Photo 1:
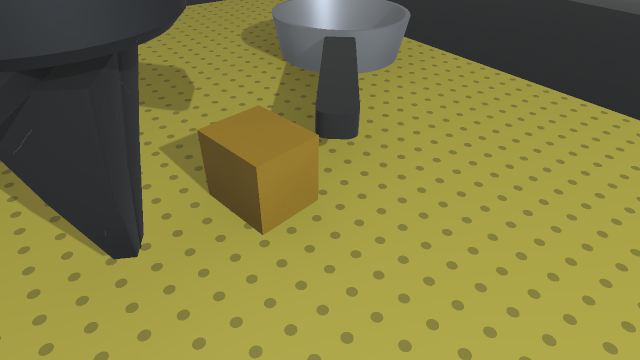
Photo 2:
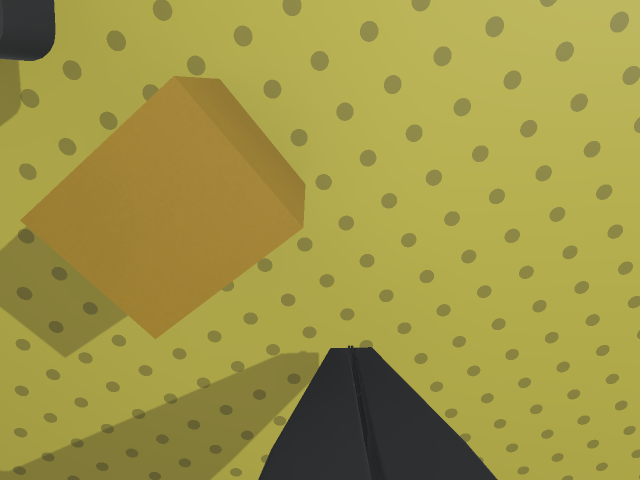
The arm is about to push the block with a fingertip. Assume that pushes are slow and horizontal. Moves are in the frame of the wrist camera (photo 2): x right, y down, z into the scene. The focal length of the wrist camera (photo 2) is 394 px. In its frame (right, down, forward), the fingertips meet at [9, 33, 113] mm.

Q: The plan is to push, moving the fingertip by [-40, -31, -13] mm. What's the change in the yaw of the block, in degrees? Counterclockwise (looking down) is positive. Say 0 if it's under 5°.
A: -33

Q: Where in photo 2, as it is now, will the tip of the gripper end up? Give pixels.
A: [195, 251]

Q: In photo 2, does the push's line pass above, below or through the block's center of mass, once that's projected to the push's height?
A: Below it
